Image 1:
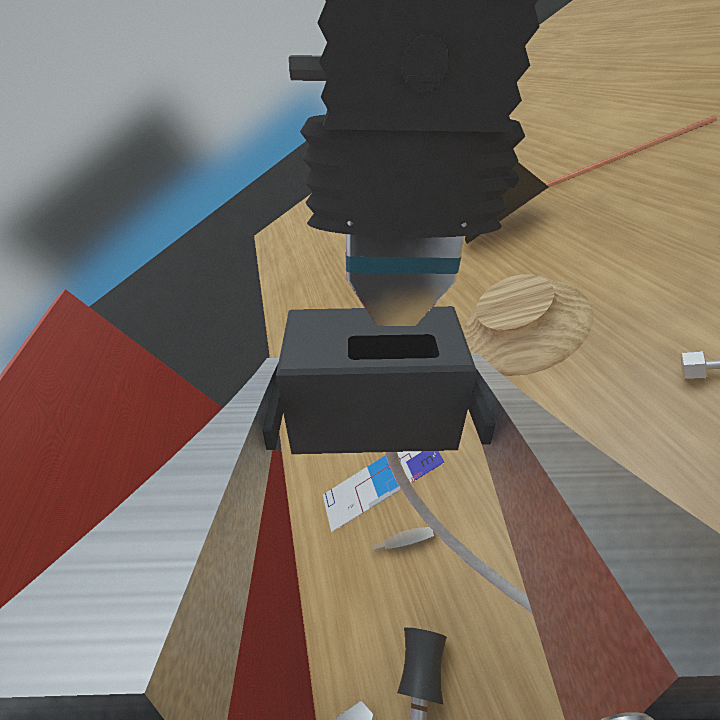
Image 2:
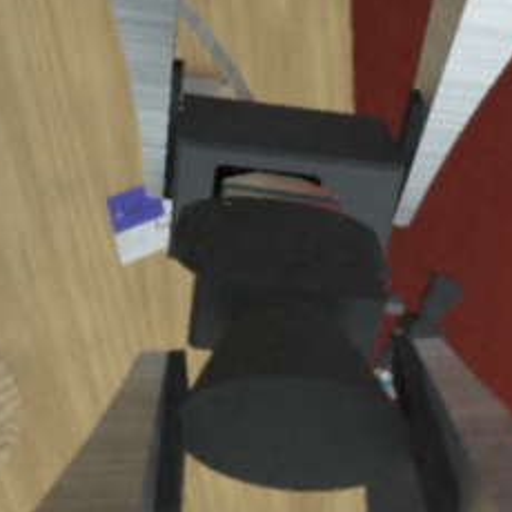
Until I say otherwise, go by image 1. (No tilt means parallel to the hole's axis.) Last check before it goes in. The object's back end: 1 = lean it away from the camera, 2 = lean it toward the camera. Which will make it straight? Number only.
1
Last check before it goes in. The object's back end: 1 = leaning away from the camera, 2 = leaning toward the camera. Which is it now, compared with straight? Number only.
2
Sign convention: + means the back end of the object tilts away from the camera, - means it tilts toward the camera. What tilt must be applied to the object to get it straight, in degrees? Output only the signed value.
+2
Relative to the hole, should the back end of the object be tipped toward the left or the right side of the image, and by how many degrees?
Toward the left side, 2 degrees
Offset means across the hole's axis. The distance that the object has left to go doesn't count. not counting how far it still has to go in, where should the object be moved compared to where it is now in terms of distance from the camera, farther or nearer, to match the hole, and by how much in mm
farther, 7.4 mm
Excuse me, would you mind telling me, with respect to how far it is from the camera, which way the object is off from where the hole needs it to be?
Too near the camera
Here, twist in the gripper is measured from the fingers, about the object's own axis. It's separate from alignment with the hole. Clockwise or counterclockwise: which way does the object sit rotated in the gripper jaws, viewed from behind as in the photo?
Clockwise
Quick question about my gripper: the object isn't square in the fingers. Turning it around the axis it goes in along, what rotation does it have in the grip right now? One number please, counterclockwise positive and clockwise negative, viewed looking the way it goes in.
-11°
